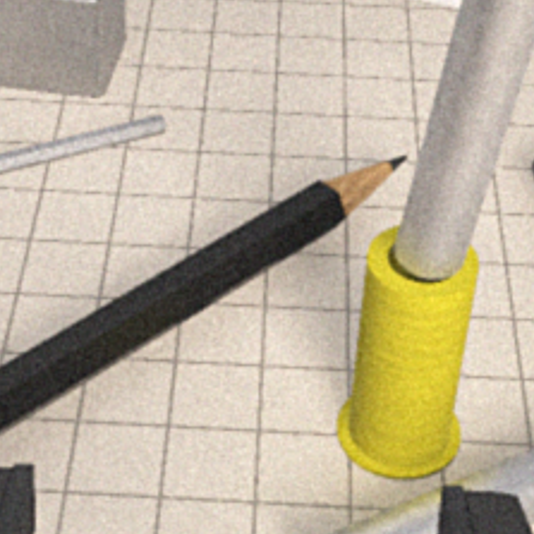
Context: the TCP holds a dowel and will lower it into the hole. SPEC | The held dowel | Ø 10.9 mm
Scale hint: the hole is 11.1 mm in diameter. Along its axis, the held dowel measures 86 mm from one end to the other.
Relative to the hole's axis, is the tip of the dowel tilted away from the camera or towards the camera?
away
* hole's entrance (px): [423, 259]
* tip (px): [429, 252]
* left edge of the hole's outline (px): [387, 254]
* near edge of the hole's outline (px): [419, 283]
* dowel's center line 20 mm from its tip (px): [457, 157]
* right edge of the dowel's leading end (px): [464, 260]
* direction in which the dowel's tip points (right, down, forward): [-0.12, 0.69, 0.71]
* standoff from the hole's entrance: 2 mm
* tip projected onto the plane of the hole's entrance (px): [427, 262]
